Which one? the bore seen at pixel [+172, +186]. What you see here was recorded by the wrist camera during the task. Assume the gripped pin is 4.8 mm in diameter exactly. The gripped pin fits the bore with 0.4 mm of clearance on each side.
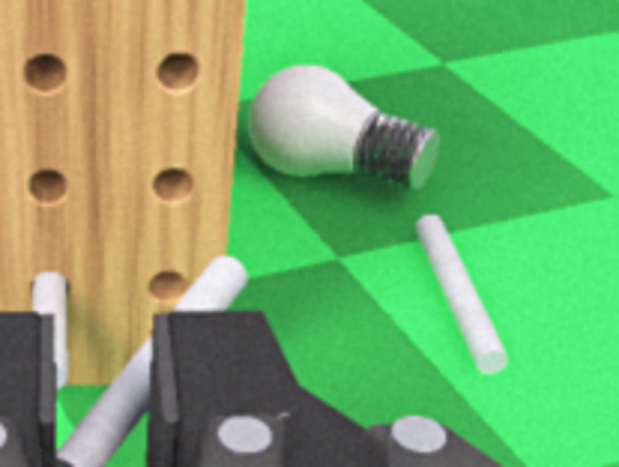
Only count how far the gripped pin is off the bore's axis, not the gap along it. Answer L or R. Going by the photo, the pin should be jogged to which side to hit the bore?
L
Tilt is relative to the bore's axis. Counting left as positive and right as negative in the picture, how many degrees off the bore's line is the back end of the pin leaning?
30°
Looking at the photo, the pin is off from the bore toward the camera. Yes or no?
Yes
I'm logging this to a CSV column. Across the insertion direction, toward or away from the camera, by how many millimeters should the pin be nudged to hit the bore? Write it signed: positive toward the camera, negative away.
-4.3
